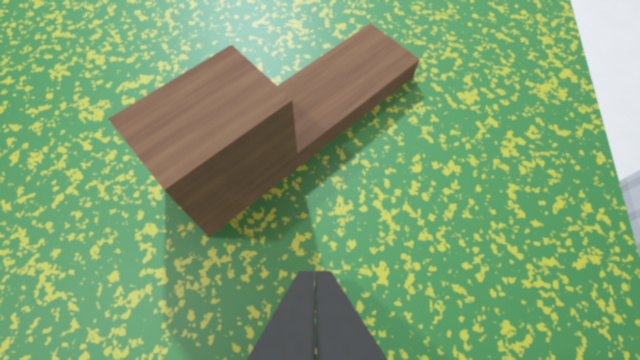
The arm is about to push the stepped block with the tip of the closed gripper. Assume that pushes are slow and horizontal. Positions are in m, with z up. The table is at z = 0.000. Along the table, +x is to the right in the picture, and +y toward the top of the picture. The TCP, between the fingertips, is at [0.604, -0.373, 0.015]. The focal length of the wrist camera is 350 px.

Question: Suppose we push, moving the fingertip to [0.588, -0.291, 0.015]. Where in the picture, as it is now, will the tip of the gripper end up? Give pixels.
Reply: [284, 116]

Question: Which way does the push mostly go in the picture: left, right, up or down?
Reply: up

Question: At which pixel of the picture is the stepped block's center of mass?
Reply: [260, 127]

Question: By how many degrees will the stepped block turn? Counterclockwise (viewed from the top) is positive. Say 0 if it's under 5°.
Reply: 20
